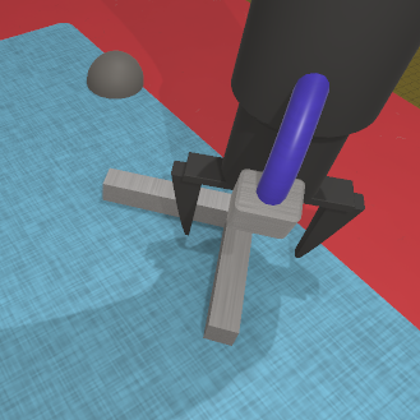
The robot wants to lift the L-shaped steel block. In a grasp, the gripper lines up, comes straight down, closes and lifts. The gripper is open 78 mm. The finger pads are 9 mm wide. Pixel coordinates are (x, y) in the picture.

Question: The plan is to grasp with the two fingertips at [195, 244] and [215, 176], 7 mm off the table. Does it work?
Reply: Yes.
